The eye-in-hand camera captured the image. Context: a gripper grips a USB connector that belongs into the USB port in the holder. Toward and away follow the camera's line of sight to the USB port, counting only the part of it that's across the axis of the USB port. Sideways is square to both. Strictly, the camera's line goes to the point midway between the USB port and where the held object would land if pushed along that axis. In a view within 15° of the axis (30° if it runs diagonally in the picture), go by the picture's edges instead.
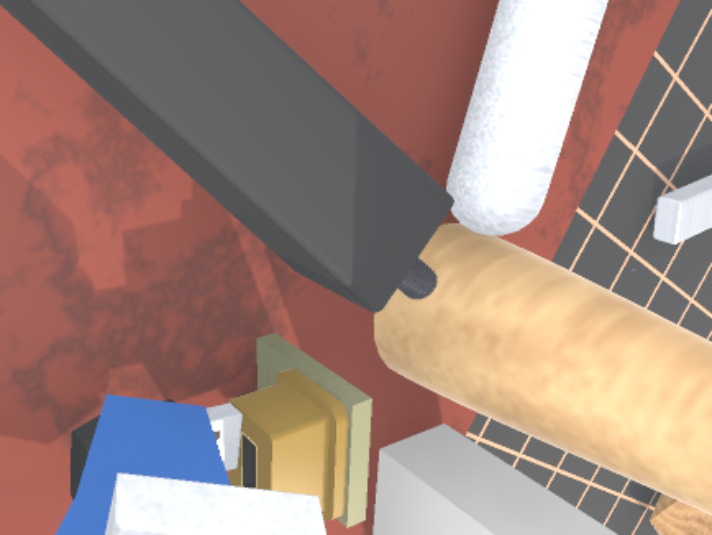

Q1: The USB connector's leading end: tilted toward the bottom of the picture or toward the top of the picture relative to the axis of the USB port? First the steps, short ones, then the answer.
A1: Leading end at (234, 435)
30 mm back along its center line: (91, 470)
If it were straight, that would be at (92, 487)
The difference has a component of 15.1 px toward the top of the picture
At about 5.9 px/mm, that's 15.1 / 5.9 = 2.6 mm
Its rear end leans asin(2.6 / 30) = 5° that way, so its leading end points toward the bottom of the picture
So: Down
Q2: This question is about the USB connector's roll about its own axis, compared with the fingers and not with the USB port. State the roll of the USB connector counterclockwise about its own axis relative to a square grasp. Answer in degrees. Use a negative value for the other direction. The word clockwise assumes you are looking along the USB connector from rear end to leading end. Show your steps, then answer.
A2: Across its leading end, its midline runs from (231, 462) to (236, 407)
Square in the fingers, that would run from (226, 455) to (241, 413)
So it's rolled about 18° counterclockwise
So: 18
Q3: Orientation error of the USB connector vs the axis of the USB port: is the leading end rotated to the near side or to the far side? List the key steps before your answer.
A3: Leading end at (234, 435)
30 mm back along its center line: (91, 470)
If it were straight, that would be at (92, 487)
The difference has a component of 3.4 px to the near side
At about 1.51 px/mm, that's 3.4 / 1.51 = 2.3 mm
Its rear end leans asin(2.3 / 30) = 4° that way, so its leading end points to the far side
So: Far side
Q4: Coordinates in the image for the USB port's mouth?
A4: (249, 466)
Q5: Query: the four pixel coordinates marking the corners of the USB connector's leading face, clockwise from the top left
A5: (230, 402), (243, 413), (238, 468), (225, 455)
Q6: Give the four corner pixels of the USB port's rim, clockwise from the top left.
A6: (241, 433), (256, 446), (256, 499), (242, 485)
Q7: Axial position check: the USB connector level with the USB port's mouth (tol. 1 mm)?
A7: Yes
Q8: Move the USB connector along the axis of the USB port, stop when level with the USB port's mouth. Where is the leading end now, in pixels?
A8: (237, 434)
